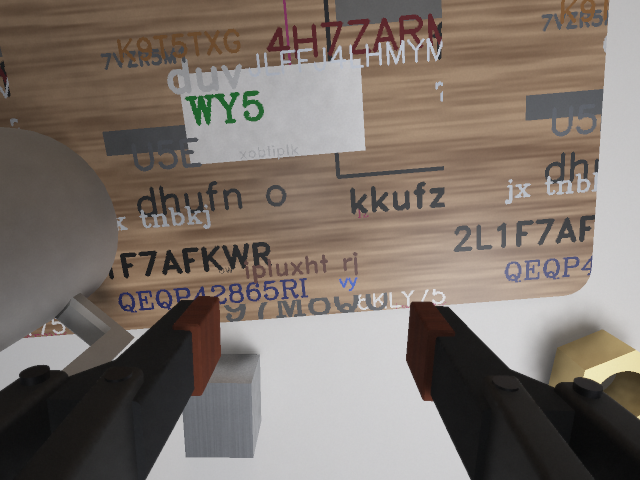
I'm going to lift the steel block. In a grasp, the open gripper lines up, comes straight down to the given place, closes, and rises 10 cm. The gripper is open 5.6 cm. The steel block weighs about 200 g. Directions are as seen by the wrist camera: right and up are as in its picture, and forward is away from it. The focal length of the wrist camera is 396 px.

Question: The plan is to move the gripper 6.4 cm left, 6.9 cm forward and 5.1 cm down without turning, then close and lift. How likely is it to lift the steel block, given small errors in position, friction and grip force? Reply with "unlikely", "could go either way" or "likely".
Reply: unlikely
